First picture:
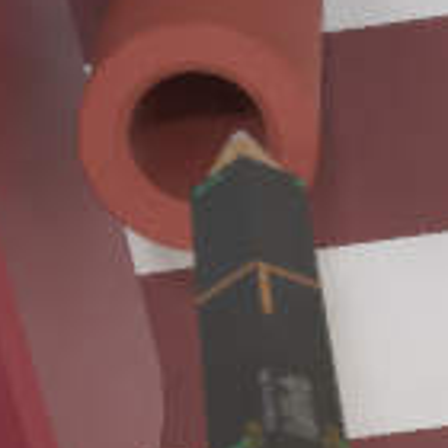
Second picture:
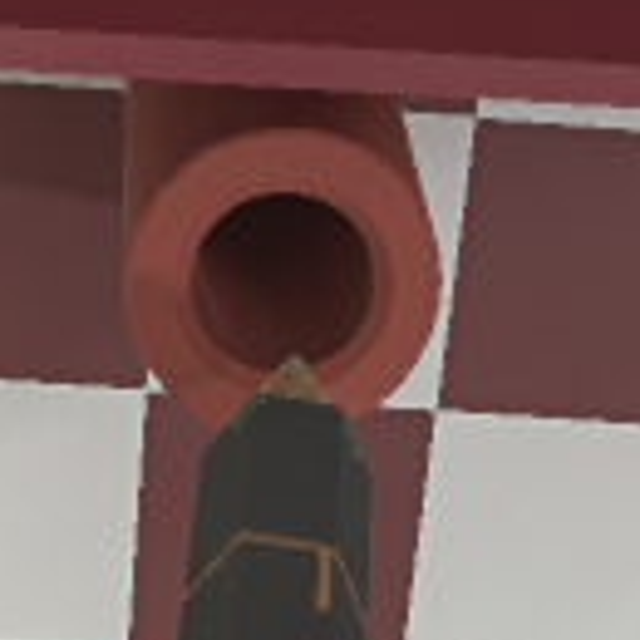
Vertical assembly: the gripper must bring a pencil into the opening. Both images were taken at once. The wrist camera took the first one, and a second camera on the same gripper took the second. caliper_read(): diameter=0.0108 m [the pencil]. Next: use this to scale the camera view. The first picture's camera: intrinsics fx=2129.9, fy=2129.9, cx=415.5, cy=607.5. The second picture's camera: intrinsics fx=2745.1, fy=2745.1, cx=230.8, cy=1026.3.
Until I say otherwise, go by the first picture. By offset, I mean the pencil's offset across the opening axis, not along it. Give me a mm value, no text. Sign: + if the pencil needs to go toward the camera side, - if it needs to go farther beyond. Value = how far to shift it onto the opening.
-2

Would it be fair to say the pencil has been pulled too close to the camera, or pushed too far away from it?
pulled

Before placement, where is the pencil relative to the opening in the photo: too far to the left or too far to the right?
It's too far to the right.

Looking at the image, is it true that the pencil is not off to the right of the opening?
No

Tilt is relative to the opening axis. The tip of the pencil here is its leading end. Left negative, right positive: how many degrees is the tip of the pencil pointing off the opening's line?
-6°

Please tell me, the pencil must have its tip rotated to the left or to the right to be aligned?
To the right.

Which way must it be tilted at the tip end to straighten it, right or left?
right

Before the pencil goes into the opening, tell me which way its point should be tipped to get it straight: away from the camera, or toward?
Away
